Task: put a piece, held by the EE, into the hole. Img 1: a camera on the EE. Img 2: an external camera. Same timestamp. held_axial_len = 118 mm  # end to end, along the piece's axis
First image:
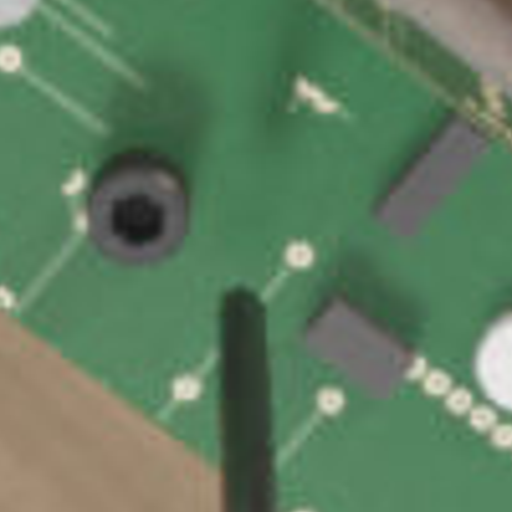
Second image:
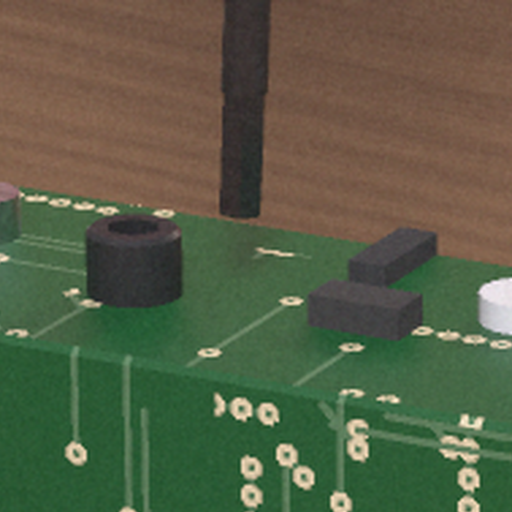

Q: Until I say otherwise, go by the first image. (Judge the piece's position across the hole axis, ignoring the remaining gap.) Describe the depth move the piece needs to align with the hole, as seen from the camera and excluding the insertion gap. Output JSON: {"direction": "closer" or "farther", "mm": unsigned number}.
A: {"direction": "closer", "mm": 5.0}

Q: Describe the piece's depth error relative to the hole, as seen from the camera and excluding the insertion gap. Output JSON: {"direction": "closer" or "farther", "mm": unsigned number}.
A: {"direction": "farther", "mm": 5.0}

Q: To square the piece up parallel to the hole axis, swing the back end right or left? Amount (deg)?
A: Left, 2°

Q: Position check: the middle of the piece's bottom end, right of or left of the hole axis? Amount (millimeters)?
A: Right, 8.2 mm

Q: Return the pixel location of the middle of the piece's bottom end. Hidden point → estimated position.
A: [240, 307]

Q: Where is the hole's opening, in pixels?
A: [137, 219]

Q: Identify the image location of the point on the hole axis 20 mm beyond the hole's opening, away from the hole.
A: [122, 310]

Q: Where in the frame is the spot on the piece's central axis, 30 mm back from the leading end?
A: [248, 475]

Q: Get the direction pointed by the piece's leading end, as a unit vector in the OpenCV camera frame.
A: [-0.09, -0.37, 0.92]

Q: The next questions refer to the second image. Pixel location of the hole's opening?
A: [133, 227]

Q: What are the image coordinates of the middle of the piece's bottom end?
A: [240, 213]

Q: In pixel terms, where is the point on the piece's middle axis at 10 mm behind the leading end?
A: [244, 90]

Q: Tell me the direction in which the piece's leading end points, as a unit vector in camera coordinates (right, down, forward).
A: [-0.07, 0.89, 0.44]

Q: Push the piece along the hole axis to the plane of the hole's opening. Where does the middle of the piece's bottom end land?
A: [240, 244]

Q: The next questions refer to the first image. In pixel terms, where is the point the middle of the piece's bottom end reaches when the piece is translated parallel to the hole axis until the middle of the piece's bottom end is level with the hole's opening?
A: [241, 295]

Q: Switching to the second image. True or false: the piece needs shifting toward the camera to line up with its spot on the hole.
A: False

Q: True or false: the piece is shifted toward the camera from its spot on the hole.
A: True
